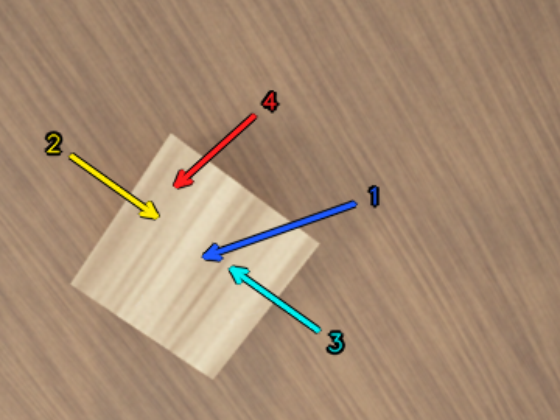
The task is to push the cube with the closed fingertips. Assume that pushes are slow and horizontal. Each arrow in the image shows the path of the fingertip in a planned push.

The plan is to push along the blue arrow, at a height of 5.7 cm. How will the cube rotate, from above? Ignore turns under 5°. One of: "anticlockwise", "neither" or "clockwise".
clockwise
